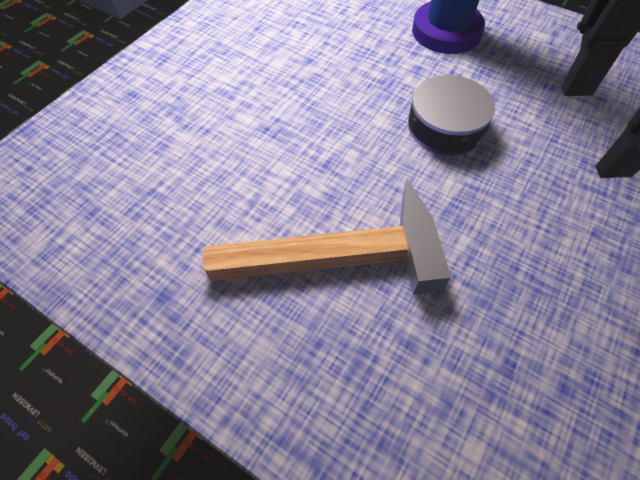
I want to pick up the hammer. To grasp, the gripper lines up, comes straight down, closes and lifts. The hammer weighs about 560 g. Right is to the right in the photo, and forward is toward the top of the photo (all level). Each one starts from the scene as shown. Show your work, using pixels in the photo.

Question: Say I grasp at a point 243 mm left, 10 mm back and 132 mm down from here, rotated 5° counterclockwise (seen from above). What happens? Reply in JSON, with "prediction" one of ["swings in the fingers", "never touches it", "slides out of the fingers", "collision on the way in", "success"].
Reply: Open fingertips: (252, 214) and (254, 273)
Their height above the table: 12 mm
Way in: clear.
The fingers overlap it by 8 mm from their tips.
Width at the pads: 25 mm
Once gripped, the pads press on it about 5° from head-on.
Weight: about 560 g
Center of mass: (408, 244), 139 mm horizontally from the middle of where it's gripped
That's more twist than the pads can resist.
Answer: {"prediction": "swings in the fingers"}

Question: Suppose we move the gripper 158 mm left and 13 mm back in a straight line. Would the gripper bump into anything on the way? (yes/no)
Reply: Path of the gripper's tip: (593, 128) to (357, 144)
Height above the table: 144 mm to 144 mm
Nothing is in the way.
Answer: no

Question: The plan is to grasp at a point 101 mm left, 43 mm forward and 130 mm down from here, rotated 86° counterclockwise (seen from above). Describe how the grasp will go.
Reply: Open fingertips: (371, 193) and (436, 195)
Their height above the table: 14 mm
Way in: clear.
The fingers overlap it by 13 mm from their tips.
Width at the pads: 10 mm
Once gripped, the pads press on it about 15° from head-on.
Weight: about 560 g
Center of mass: (408, 244), 55 mm horizontally from the middle of where it's gripped
That's more twist than the pads can resist.
Answer: It swings in the fingers, since they grip too far from its center of mass.
